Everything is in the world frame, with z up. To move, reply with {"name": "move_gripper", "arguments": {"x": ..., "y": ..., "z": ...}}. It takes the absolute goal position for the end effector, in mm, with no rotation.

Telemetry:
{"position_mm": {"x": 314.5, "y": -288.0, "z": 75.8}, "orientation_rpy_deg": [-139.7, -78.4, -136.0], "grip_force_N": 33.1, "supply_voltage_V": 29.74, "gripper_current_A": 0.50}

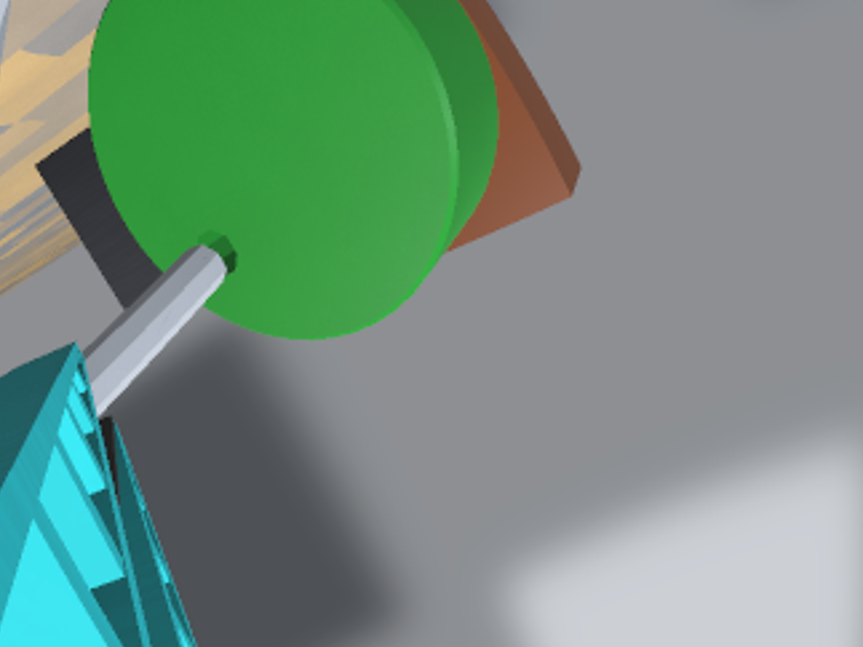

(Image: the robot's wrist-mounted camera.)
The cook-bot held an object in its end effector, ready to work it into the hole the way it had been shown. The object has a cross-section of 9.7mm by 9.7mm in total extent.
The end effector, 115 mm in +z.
{"name": "move_gripper", "arguments": {"x": 314.5, "y": -288.0, "z": 190.8}}
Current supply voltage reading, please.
29.74 V
